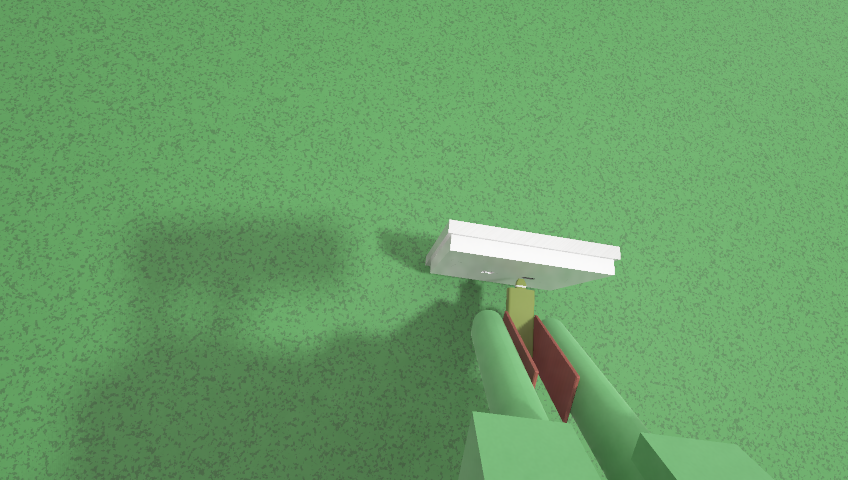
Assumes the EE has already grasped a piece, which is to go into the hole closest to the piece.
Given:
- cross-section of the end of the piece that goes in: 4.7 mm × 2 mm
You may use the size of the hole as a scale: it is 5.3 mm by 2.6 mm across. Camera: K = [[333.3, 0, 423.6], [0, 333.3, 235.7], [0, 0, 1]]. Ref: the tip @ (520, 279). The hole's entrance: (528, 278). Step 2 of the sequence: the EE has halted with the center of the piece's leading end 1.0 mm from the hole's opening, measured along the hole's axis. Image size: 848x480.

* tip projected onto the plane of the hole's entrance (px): (521, 276)
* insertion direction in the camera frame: [0.12, -0.95, 0.29]
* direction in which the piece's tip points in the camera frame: [0.12, -0.94, 0.31]
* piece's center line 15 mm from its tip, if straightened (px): (519, 313)
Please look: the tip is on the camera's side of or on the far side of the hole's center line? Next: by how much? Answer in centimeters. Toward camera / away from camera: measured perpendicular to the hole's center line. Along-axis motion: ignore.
Unclear from this view: probably between 0.50 cm to the camera's side and 0.50 cm to the far side. A closer look or another angle would help.
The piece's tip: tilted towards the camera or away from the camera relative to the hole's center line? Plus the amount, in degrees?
1 deg away
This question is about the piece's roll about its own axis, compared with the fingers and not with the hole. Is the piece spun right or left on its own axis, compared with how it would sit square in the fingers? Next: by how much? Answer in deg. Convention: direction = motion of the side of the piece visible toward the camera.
Hard to tell from this view: probably between 30 deg left and 12 deg right. I'd look again from closer, or from another side.
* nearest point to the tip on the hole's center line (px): (528, 280)
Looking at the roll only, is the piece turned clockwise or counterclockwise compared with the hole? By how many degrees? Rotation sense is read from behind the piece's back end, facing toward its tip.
Can't tell exactly from this view: somewhere between 4 deg clockwise and 39 deg counterclockwise. I'd look again from closer, or from another side.
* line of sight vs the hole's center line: 79 deg
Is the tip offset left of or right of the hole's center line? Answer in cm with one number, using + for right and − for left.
-0.31
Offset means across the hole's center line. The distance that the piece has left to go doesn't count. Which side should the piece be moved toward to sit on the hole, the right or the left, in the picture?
right
